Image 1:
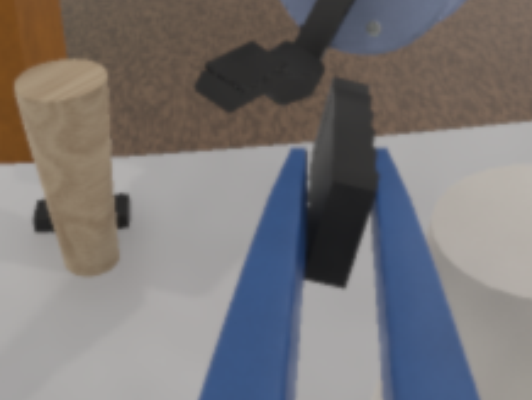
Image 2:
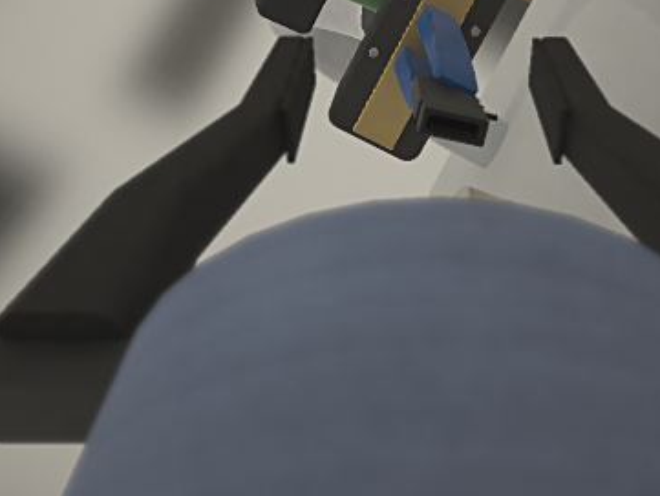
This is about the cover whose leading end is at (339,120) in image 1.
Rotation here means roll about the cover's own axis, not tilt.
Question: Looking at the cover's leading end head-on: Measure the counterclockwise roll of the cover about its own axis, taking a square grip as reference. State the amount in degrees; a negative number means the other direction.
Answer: 15.0
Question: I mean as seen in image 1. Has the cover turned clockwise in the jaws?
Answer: yes
